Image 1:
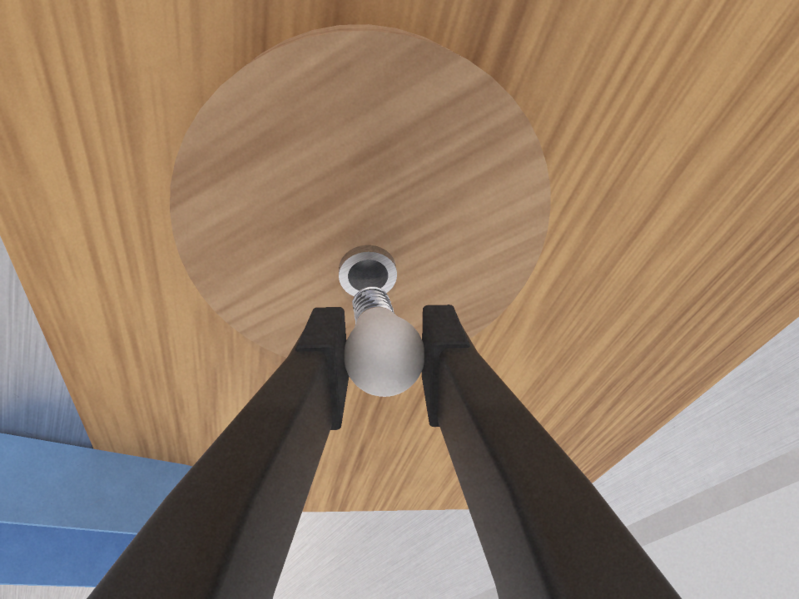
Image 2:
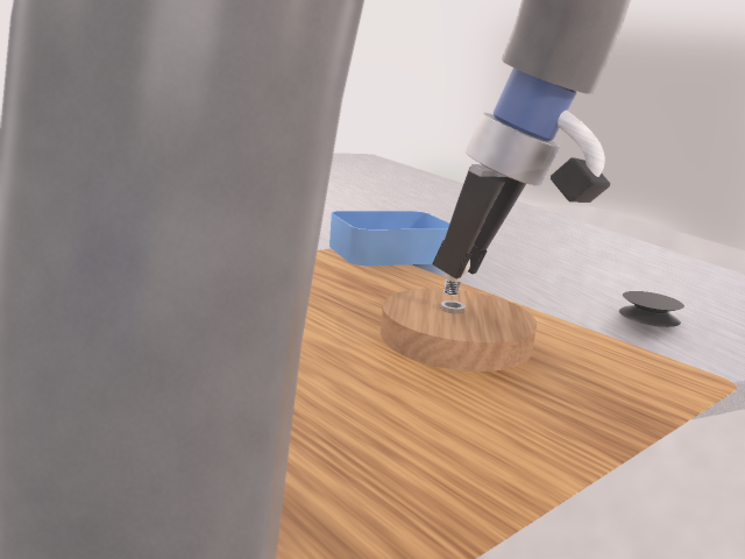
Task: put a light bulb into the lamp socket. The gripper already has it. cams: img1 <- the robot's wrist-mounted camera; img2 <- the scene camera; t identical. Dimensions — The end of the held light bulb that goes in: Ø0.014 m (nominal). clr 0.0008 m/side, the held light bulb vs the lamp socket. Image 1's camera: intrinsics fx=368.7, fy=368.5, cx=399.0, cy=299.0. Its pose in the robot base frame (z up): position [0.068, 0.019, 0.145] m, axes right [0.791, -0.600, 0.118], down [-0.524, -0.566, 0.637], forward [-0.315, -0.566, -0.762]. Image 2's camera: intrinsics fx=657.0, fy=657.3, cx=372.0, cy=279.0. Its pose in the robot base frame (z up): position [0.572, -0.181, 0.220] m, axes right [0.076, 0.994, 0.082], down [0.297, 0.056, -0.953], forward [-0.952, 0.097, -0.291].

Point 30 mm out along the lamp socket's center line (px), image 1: (373, 331)
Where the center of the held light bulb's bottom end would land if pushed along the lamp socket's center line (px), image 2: (449, 303)
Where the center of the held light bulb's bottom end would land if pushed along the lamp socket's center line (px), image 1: (369, 284)
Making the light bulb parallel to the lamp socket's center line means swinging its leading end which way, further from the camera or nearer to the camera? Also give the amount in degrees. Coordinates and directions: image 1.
5.8° nearer
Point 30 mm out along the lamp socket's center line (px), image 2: (457, 273)
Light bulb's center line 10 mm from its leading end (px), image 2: (452, 282)
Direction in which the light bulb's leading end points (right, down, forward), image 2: [-0.12, 0.90, 0.41]
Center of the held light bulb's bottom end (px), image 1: (370, 301)
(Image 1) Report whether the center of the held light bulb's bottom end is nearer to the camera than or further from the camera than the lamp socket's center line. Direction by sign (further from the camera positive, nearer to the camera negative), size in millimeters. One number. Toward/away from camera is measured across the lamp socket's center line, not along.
3.7
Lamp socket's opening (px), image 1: (368, 276)
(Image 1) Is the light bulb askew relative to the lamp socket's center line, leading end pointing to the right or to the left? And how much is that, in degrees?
5.2° left
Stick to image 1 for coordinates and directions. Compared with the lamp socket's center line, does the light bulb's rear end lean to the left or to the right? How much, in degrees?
5.2° right
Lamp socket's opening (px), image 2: (453, 304)
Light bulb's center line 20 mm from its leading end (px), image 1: (379, 335)
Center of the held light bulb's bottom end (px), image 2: (450, 292)
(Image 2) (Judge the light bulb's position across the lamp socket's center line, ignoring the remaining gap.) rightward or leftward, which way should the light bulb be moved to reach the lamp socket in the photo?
rightward
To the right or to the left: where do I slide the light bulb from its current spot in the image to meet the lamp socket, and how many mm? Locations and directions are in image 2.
To the right, 3.4 mm
